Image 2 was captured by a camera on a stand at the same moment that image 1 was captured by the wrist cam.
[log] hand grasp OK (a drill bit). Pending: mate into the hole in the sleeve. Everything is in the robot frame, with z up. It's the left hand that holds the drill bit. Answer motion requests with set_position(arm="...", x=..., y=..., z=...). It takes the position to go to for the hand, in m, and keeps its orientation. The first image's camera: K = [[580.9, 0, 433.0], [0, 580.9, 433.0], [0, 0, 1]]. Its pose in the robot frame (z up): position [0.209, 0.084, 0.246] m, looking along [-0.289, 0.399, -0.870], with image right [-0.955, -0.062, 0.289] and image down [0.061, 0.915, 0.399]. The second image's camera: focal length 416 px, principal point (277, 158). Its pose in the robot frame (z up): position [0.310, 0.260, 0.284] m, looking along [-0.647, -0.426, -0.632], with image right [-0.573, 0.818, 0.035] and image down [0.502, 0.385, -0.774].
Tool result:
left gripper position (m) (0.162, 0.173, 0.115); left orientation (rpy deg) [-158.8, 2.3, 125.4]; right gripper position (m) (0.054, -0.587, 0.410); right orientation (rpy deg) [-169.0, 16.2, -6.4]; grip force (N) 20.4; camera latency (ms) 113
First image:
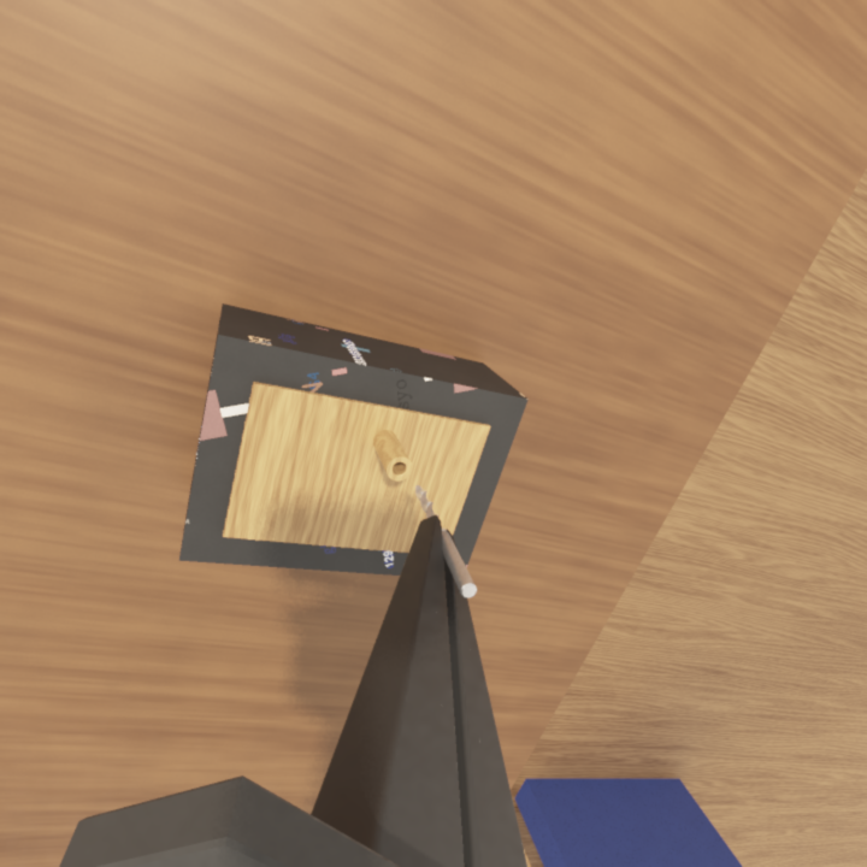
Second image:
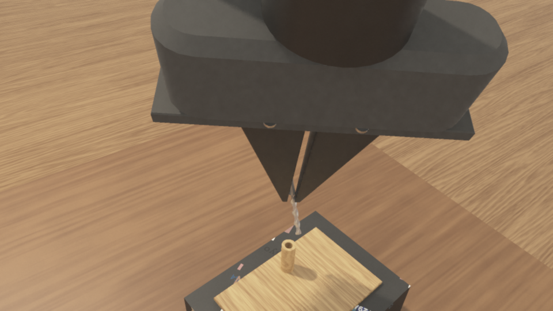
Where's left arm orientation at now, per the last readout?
[-158.8, 2.3, 125.4]
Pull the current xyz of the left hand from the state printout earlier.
(0.162, 0.173, 0.115)
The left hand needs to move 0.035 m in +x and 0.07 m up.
set_position(arm="left", x=0.197, y=0.173, z=0.185)
